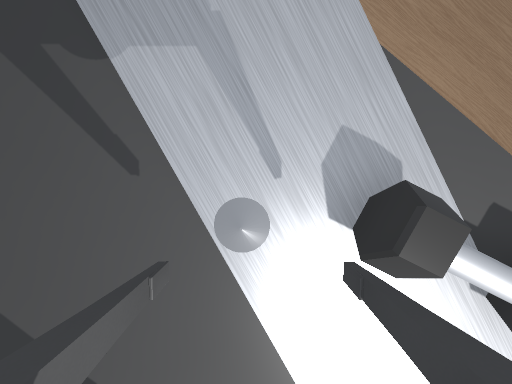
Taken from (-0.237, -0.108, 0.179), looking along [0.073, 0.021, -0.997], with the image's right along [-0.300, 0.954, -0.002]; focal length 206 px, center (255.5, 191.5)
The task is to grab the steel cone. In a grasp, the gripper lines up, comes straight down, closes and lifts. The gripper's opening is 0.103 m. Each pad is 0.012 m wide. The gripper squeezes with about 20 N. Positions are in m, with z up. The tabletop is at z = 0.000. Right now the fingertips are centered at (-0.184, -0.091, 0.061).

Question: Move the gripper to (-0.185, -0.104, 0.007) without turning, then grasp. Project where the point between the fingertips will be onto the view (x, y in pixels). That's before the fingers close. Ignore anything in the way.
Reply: (241, 236)

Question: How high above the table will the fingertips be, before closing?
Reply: 0.007 m

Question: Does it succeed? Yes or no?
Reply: No
